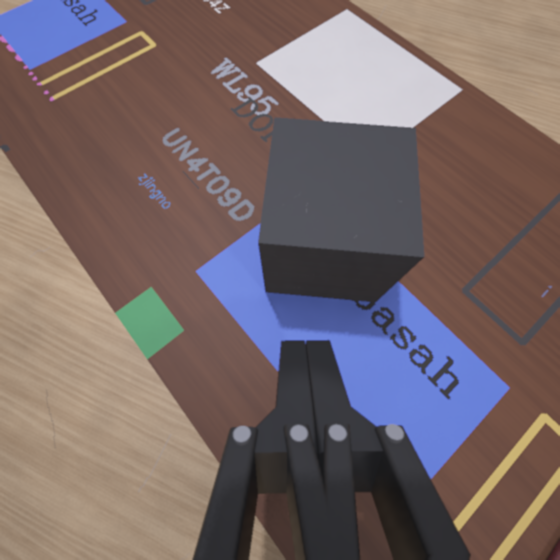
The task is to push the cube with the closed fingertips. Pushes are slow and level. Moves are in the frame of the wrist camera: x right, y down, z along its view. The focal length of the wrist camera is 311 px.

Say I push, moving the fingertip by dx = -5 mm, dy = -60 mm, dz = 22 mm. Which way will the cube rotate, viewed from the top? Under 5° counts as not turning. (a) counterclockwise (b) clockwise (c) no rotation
b

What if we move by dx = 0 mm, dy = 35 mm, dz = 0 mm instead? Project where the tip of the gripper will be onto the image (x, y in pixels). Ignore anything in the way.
[304, 447]

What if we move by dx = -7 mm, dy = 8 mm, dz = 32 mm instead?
[285, 359]

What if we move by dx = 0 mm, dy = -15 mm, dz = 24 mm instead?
[300, 315]
